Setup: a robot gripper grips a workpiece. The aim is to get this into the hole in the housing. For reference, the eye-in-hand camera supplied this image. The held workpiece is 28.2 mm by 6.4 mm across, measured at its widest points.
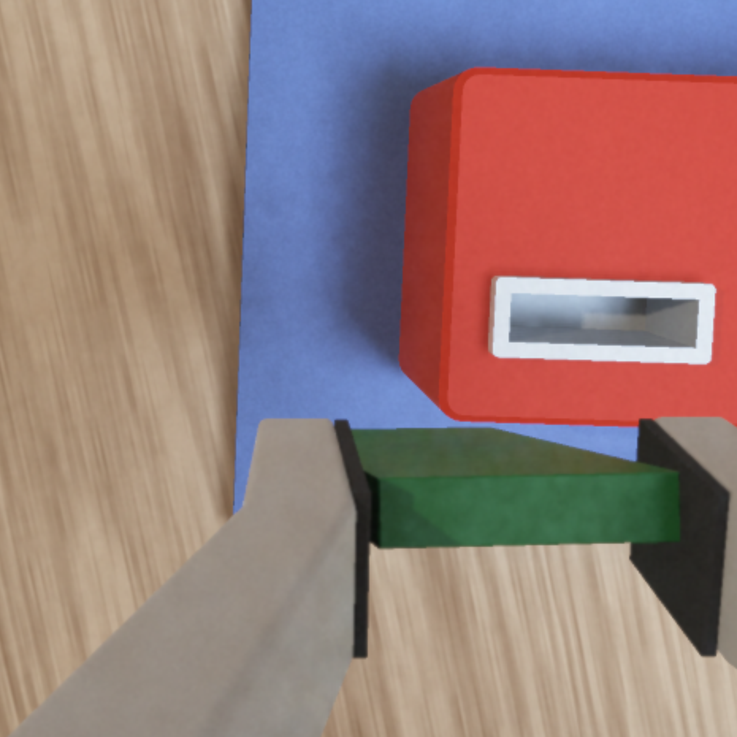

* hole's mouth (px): (604, 320)
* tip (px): (389, 451)
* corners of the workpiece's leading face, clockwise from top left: (287, 429), (489, 426), (489, 473), (287, 476)
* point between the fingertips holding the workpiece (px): (490, 489)
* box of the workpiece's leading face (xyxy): [287, 426, 489, 476]
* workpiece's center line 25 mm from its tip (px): (433, 470)
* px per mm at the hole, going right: 6.4
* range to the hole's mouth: 21.2 cm
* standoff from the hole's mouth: 2.5 cm
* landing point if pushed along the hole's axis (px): (367, 418)

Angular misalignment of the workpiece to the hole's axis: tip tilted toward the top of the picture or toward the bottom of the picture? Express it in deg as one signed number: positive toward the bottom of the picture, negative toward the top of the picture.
7

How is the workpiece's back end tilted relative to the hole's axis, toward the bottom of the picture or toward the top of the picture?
up

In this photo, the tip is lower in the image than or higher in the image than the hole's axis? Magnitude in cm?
1.5 cm lower

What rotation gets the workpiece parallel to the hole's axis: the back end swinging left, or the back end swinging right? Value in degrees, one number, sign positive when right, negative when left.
-4

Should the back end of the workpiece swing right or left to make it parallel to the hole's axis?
left

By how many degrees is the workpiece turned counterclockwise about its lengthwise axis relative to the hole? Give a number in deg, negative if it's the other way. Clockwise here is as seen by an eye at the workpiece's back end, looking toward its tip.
2

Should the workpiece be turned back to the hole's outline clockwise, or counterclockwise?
clockwise
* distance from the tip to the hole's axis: 4.0 cm
